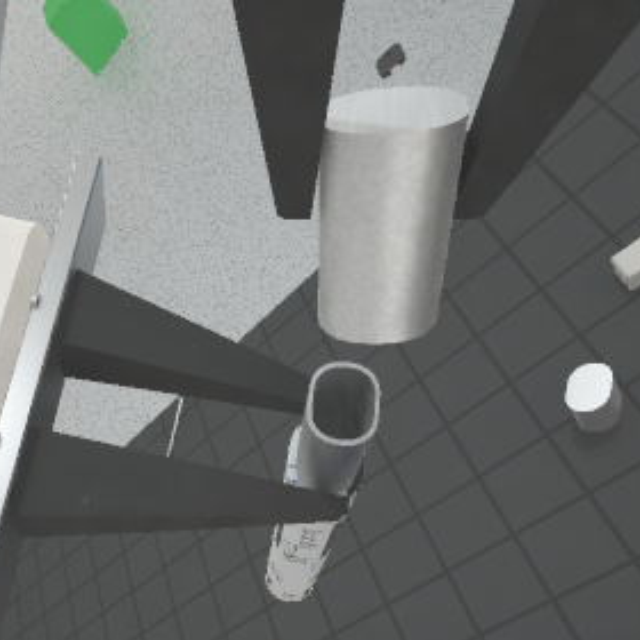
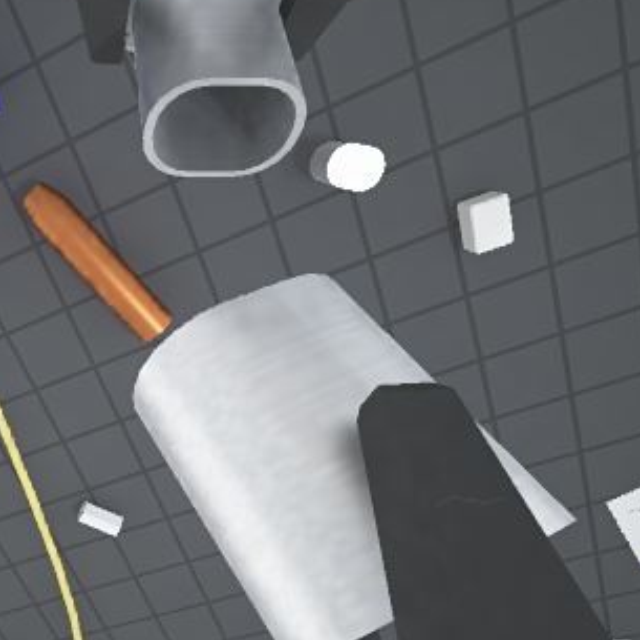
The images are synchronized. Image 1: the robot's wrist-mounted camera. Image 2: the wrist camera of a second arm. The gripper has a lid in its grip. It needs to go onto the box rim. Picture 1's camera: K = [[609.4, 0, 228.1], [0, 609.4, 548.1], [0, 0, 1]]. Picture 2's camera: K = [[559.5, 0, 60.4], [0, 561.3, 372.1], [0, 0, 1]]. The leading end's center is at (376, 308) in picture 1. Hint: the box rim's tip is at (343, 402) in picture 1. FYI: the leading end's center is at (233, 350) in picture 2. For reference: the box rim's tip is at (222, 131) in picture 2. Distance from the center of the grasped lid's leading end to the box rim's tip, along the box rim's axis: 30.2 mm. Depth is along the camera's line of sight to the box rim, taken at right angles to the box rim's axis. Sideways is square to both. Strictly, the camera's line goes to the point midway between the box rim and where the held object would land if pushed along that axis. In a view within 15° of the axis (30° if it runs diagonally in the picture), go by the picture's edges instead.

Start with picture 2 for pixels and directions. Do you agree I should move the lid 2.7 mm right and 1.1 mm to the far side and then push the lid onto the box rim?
Not yet. Tilt the lid's back end 25° left, pivoting on its leading end. Then make that move, and guide it straight on.
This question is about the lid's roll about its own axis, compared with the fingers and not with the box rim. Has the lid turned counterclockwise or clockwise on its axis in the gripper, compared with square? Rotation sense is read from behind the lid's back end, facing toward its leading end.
Clockwise
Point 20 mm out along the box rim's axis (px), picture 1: (364, 336)
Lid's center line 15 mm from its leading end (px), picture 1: (385, 198)
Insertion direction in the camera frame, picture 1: [0.01, 0.32, 0.95]
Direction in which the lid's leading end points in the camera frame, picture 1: [0.10, 0.68, 0.72]
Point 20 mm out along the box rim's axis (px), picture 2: (247, 265)
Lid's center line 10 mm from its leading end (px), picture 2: (298, 433)
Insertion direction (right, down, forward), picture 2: [0.00, -0.89, 0.46]
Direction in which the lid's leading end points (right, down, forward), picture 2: [-0.40, -0.74, 0.54]
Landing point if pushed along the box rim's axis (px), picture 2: (198, 131)
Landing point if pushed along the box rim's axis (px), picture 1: (342, 415)
